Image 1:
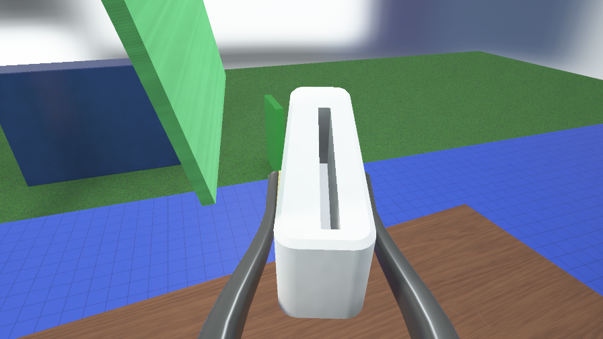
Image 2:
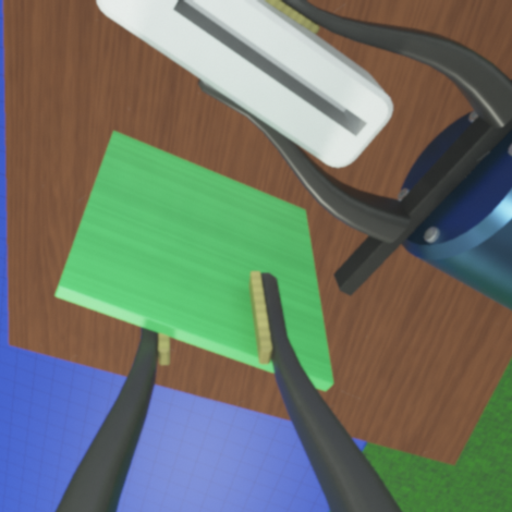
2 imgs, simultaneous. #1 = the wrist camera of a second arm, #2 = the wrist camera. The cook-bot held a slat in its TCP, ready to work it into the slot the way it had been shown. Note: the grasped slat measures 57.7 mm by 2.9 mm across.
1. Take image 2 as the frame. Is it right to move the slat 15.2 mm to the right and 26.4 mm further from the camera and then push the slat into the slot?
No. That move goes the wrong way. Tilt the slat's tail end 10° nearer to the camera, pivoting on its leading end. Turn it 8° clockwise, as seen from its tail end. Move the slat 15.2 mm to the right and 26.4 mm nearer to the camera. Then guide it straight in.

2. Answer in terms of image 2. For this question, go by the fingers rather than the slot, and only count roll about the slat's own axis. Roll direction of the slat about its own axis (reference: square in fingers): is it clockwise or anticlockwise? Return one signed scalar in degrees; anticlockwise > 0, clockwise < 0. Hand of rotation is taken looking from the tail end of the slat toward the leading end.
-24

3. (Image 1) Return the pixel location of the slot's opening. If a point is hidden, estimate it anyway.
(326, 154)

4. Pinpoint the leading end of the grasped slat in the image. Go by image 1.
(216, 127)

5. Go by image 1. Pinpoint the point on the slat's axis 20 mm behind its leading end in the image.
(192, 58)

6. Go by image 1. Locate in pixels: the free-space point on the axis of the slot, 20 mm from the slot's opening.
(330, 89)

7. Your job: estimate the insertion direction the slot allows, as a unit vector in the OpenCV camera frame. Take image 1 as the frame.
[0.00, 0.80, 0.60]

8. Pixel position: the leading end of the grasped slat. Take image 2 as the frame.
(210, 175)

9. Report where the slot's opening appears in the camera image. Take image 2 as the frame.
(272, 67)

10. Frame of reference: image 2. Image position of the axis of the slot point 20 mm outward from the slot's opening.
(275, 85)

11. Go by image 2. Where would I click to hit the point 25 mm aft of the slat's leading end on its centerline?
(206, 229)

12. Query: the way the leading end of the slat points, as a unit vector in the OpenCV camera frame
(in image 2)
[0.10, -0.65, 0.75]

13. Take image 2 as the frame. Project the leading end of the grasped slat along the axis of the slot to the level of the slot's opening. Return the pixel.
(212, 163)

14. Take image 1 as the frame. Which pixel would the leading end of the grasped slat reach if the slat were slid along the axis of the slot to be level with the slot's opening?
(221, 155)

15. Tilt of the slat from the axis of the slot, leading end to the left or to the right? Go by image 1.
right

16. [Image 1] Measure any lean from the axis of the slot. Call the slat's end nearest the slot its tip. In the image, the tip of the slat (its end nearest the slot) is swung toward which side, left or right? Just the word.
right
